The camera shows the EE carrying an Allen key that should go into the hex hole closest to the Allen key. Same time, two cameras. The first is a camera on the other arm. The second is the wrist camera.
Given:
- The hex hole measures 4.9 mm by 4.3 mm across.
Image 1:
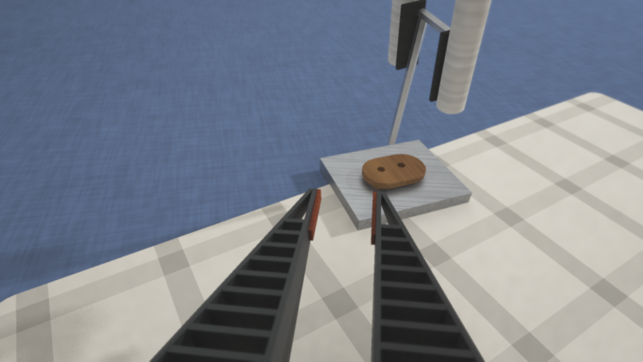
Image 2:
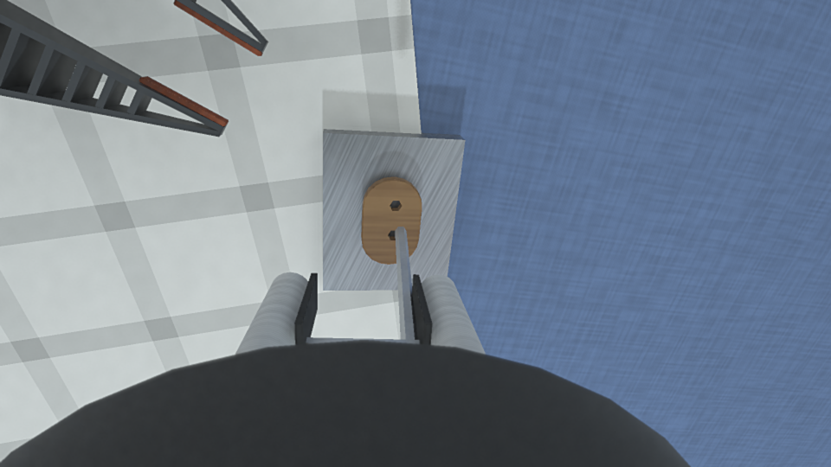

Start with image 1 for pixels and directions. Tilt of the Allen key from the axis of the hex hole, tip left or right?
Left

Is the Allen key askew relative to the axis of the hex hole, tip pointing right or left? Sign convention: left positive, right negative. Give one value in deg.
3

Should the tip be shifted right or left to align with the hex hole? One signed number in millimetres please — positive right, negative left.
-2.6

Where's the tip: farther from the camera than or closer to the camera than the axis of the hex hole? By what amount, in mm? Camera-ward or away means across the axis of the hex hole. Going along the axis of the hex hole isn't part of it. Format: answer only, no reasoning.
Farther, 1.8 mm

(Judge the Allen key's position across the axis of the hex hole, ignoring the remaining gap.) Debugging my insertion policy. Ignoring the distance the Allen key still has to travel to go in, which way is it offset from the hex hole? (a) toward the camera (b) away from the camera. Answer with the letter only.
b

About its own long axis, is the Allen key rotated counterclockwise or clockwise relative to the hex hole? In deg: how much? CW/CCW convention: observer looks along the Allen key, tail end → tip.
Counterclockwise, 1 degree
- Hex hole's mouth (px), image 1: (381,169)
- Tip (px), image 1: (391,143)
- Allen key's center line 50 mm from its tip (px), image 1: (414,52)
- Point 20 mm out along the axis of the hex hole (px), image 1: (386,138)
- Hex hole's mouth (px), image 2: (395,205)
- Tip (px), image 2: (400,230)
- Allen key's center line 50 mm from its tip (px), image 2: (406,309)
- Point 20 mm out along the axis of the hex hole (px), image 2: (402,226)
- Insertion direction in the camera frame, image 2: [-0.15, -0.43, 0.89]
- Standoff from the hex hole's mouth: 16.5 mm
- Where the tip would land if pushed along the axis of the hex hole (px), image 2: (395,213)
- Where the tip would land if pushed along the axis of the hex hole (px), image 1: (386,168)

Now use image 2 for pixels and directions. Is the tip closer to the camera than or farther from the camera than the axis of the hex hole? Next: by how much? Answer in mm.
Farther, 3.0 mm

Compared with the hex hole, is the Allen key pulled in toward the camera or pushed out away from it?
Pushed out
